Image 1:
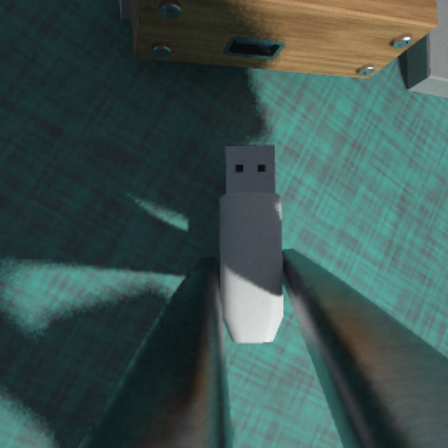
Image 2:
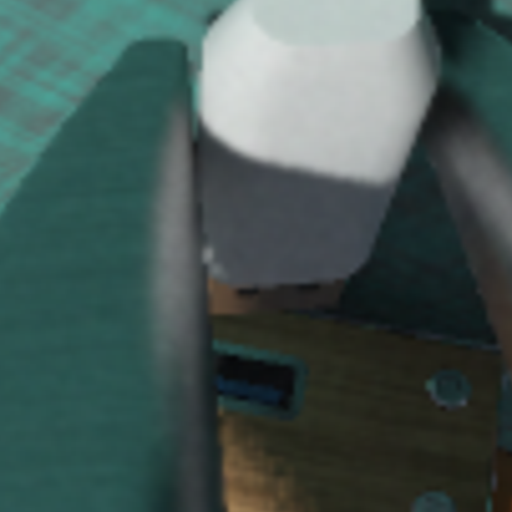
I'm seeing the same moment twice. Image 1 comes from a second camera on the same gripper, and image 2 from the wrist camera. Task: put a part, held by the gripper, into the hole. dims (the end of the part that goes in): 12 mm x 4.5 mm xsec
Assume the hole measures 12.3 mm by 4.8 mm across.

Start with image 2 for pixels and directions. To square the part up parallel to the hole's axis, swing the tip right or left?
Right

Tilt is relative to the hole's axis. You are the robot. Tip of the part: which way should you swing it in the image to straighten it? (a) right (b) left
a

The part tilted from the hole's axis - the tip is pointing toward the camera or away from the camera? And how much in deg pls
Away, 1.5°

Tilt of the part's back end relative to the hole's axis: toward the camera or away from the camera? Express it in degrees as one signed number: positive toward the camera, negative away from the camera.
1.5

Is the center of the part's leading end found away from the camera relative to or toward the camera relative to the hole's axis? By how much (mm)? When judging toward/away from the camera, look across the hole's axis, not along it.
Away, 0.4 mm

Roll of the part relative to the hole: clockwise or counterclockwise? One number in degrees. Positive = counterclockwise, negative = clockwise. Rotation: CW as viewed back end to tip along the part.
17.7

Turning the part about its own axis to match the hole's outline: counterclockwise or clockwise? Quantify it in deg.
Clockwise, 17.7°

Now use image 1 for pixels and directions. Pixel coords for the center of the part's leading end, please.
(249, 148)

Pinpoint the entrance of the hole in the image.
(254, 48)

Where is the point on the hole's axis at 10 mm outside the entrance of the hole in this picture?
(258, 89)

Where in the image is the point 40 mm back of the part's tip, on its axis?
(252, 311)

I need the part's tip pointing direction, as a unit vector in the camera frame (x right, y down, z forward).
[-0.01, -1.00, 0.02]

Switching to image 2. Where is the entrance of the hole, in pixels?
(238, 377)

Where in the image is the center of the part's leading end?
(269, 288)

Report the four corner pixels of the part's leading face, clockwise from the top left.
(202, 270), (330, 260), (337, 307), (206, 316)

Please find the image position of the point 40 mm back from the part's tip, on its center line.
(320, 64)

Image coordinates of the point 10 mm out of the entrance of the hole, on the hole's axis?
(235, 346)

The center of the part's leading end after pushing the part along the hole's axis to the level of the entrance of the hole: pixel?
(271, 372)

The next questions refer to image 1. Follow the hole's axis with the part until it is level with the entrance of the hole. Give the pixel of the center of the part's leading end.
(239, 50)

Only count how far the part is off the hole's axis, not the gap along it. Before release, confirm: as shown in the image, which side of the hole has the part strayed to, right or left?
Left

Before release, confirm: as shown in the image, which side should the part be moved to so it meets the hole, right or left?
Right
